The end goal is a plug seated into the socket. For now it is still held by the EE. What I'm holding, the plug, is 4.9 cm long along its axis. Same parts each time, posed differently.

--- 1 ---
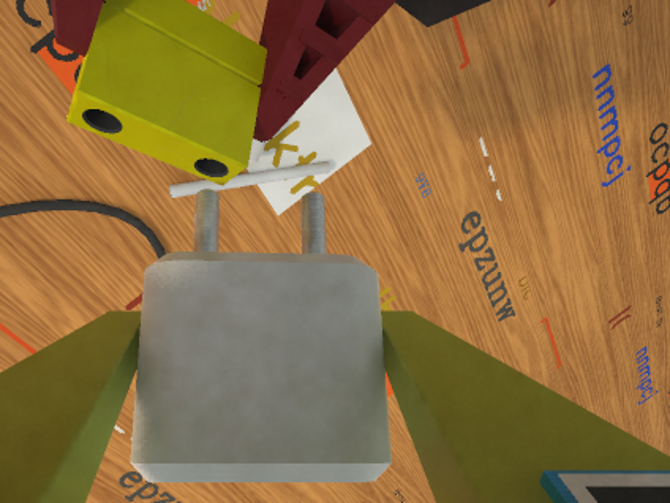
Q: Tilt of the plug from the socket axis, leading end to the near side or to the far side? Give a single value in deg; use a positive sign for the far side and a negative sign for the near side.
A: 4.0
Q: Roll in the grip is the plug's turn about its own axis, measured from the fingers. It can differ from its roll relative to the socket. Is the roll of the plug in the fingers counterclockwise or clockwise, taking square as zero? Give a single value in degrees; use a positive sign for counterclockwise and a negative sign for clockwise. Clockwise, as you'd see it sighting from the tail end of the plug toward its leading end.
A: -2.9
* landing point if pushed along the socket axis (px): x=261, y=186
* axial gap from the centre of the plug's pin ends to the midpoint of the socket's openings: 2 mm

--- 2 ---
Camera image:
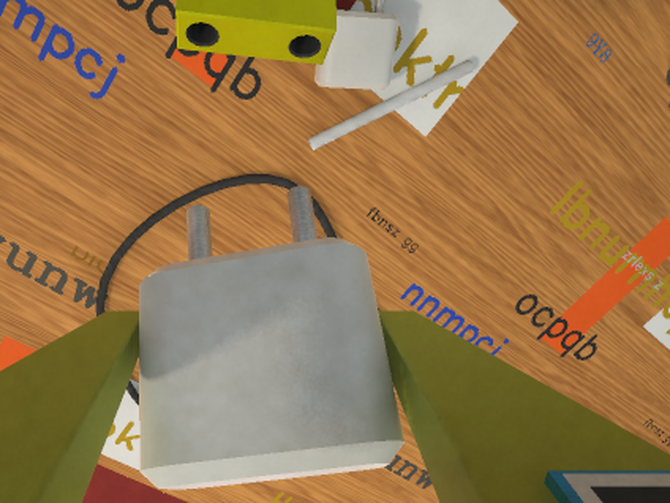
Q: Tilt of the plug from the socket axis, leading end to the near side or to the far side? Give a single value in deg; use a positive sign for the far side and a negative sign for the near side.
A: 11.5
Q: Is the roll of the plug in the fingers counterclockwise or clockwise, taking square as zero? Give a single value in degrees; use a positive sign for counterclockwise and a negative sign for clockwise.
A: 9.6
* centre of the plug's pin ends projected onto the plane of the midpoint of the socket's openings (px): x=250, y=62
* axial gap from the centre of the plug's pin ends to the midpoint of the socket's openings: 29 mm

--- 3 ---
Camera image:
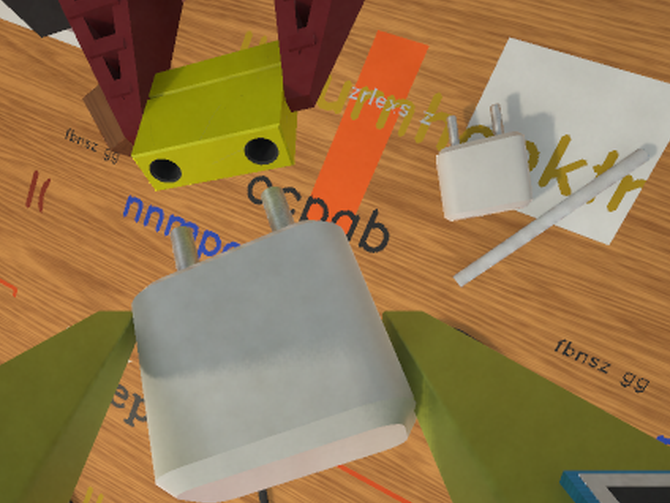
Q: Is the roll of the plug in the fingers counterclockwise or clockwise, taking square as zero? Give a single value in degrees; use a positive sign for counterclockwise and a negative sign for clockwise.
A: 18.5
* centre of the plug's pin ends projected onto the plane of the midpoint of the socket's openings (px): x=228, y=194
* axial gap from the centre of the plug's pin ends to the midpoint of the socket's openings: 5 mm

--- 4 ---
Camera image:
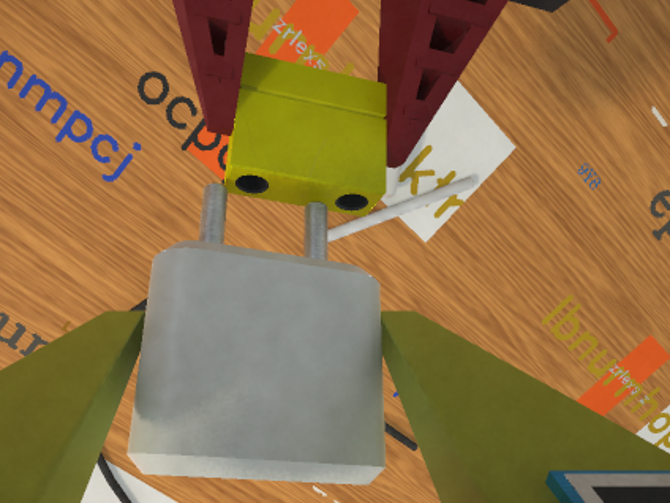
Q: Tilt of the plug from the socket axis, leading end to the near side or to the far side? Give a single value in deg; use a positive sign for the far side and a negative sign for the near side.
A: 1.0
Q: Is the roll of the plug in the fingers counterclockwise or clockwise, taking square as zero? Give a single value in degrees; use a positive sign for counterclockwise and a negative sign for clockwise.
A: -14.4
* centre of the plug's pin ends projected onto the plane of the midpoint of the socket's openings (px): x=267, y=191
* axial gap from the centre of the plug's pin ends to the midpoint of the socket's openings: 1 mm

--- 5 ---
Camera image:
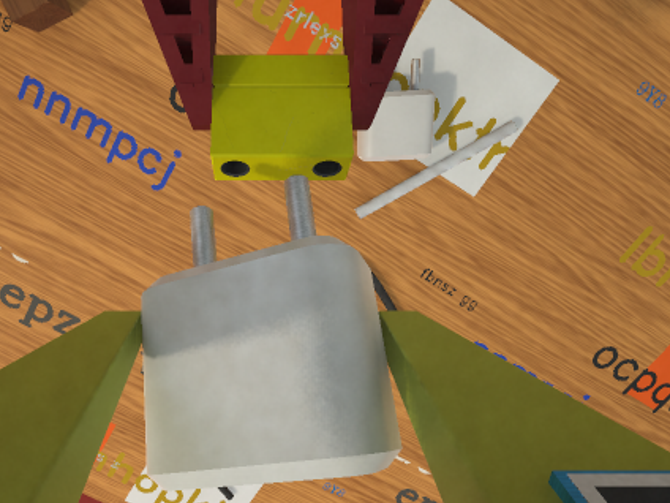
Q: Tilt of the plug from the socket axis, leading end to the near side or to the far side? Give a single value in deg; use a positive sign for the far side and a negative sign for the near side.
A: 0.1
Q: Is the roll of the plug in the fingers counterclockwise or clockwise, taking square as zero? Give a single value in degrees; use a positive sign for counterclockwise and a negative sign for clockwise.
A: 23.9
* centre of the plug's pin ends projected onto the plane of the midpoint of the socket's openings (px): x=247, y=139
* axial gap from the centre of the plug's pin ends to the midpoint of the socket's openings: 12 mm

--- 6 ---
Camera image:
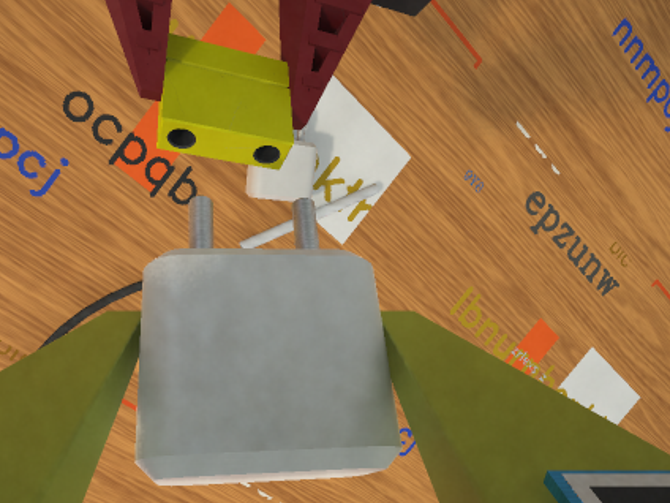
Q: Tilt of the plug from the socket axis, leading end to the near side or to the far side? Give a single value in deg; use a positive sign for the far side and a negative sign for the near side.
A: 0.3
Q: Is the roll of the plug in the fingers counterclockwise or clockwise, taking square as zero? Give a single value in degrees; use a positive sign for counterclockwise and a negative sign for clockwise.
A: -6.2
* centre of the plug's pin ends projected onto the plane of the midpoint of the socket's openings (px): x=249, y=118
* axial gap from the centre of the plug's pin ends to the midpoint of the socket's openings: 20 mm

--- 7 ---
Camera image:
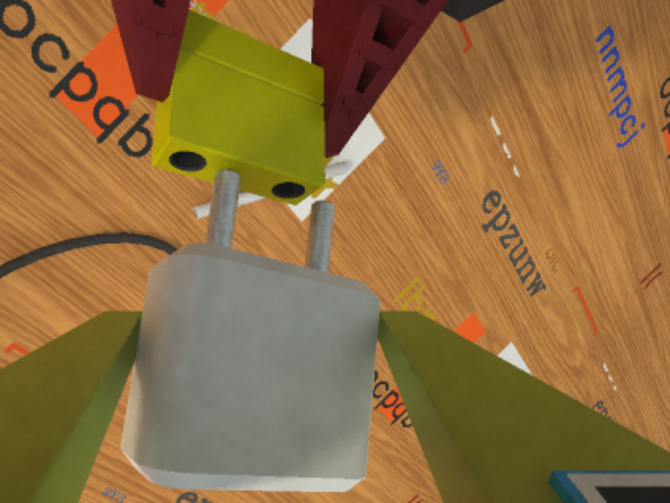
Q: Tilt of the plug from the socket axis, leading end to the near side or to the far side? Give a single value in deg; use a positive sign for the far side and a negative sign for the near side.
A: -5.7
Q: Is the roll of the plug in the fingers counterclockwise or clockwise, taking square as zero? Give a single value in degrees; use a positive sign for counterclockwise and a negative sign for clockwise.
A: -26.6
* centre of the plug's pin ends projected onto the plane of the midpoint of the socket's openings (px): x=278, y=185
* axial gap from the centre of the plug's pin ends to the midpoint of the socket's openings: 1 mm

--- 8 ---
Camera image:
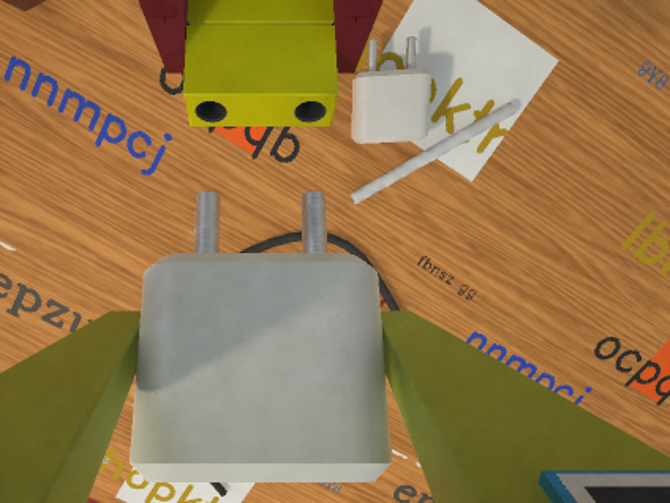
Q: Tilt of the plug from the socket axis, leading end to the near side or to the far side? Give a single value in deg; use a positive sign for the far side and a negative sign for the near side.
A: 0.0
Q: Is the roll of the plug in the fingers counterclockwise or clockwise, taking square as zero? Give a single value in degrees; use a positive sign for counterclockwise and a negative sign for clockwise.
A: 0.0
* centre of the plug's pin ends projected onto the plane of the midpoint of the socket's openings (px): x=260, y=112
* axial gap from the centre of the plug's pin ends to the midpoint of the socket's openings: 18 mm
